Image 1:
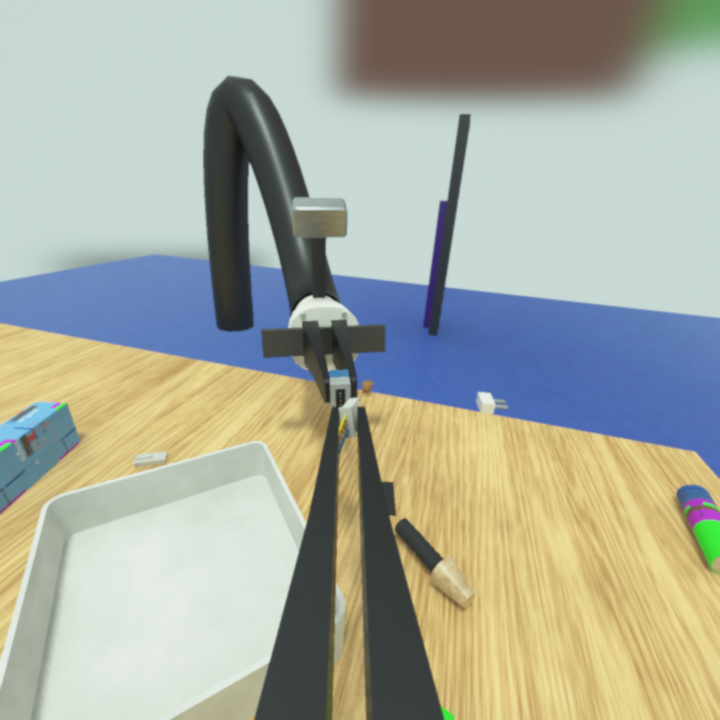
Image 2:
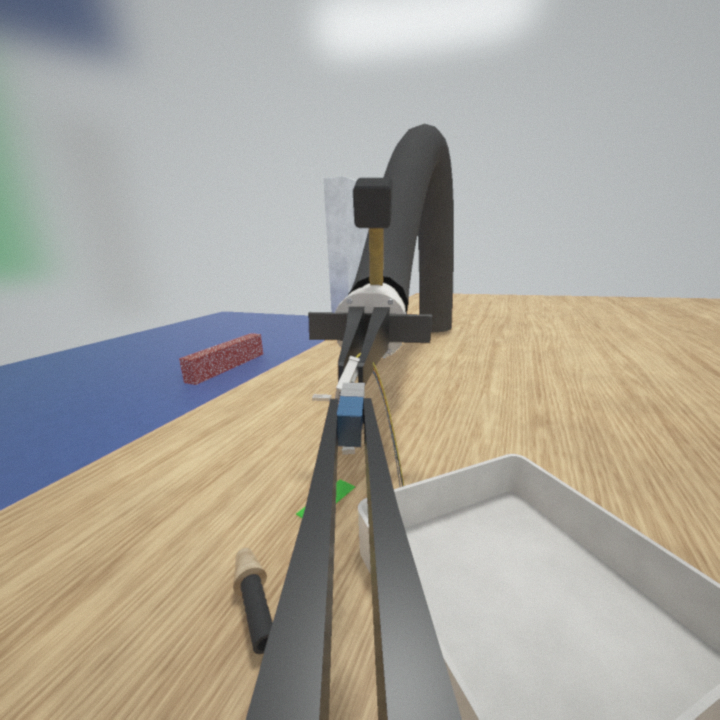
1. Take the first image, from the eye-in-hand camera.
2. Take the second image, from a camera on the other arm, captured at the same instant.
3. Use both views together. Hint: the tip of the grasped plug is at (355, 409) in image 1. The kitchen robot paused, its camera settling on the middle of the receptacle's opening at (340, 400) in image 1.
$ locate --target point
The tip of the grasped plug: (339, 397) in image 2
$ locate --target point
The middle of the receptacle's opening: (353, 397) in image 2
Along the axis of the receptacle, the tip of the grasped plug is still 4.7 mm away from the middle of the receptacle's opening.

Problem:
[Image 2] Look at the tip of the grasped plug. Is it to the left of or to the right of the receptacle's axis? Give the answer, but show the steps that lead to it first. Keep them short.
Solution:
Tip at (339, 397), receptacle at (353, 397)
Gap along the axis ≈ 4.7 mm
Pushed straight in, it lands at (338, 402)
Its miss has a component of 14.2 px left
Scale that way ≈ 2.18 px/mm
Offset = 14.2 / 2.18 = 6.5 mm
Answer: left
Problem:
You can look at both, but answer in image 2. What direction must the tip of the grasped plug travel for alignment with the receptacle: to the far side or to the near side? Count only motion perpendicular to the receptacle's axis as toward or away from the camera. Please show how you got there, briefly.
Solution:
Image 2: tip at (339, 397), receptacle at (353, 397)
Image 1: tip at (355, 409), receptacle at (340, 400)
Let g be the gap along the axis, d the offset away from image 2's camera, and s the offset to the right in image 2
s ≈ -6.5 mm
In image 2 it looks -0.5 mm out along the axis: 0.56 g - 0.82 d - 0.03 s = -0.5
In image 1 it looks 4.8 mm out along the axis: 0.37 g + 0.92 d + 0.1 s = 4.8
Solving: g = 4.7 mm, d = 4.0 mm
Answer: near side
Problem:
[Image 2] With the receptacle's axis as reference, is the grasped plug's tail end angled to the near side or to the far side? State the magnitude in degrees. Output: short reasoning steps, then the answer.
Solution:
Tip at (339, 397)
20 mm back along its center line: (351, 371)
If it were straight, that would be at (343, 375)
The difference has a component of 6.6 px to the near side
At about 1.66 px/mm, that's 6.6 / 1.66 = 4.0 mm
Its tail end leans asin(4.0 / 20) = 12° that way, so its tip points to the far side
Answer: 12° to the near side
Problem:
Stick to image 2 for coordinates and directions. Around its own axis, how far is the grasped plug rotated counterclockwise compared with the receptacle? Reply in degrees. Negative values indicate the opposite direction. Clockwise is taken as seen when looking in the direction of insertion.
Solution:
9
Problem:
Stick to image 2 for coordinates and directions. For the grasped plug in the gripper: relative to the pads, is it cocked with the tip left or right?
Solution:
left
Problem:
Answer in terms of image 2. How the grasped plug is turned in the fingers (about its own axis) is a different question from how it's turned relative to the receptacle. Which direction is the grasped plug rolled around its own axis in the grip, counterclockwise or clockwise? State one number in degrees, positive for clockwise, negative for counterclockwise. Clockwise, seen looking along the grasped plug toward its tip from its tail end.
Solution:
-10
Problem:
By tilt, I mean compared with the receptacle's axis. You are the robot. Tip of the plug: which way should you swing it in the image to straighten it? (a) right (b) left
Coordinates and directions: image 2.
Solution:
a
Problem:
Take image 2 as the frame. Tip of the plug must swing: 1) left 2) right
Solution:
2
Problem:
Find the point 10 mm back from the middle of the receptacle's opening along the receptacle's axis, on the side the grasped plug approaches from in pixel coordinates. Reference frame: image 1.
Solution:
(341, 408)
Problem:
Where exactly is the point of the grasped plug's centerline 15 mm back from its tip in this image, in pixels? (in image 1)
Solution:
(350, 417)
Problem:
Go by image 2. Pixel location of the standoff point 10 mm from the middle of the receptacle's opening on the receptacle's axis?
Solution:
(355, 386)
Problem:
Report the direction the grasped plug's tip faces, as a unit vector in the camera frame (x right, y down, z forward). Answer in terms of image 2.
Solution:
[-0.26, 0.60, -0.76]
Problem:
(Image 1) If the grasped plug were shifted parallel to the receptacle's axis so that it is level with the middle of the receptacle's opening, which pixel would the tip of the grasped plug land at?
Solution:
(355, 405)
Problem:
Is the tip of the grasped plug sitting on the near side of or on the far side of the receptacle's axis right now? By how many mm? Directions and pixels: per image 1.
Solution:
3.7 mm to the far side
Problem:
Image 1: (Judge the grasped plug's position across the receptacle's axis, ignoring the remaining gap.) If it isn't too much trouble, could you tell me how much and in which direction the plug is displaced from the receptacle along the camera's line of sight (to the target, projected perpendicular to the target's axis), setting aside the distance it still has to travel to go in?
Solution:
3.7 mm away from the camera
